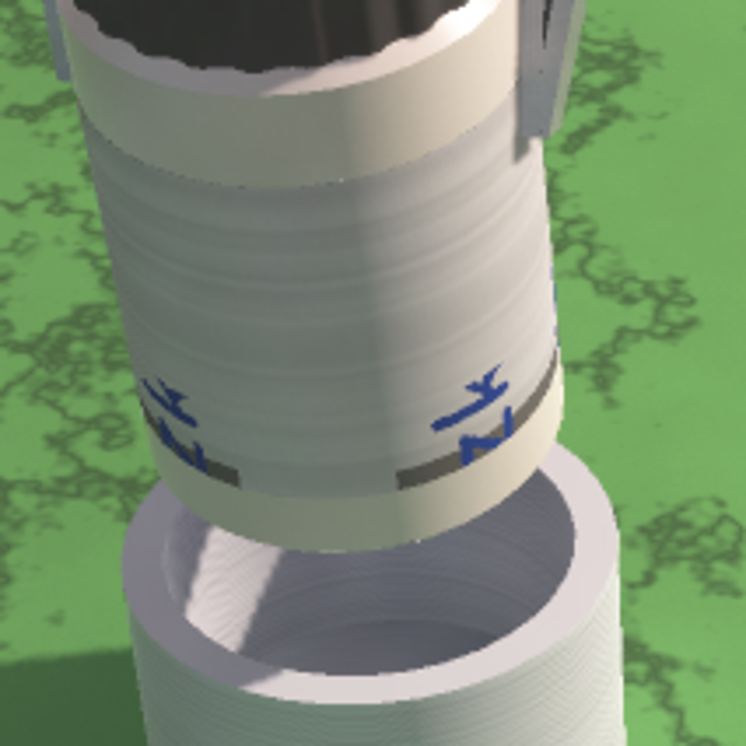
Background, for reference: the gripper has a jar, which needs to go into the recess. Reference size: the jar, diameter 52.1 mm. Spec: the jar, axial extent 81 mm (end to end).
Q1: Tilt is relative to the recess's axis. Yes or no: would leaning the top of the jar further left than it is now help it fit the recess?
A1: no

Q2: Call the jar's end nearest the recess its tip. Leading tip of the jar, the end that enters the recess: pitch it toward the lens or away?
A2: Toward the lens

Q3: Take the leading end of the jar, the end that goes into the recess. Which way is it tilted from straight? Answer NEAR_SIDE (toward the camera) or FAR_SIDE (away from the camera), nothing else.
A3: FAR_SIDE

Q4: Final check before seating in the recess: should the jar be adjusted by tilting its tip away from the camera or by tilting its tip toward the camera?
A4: It should be adjusted by tilting its tip 5° toward the camera.
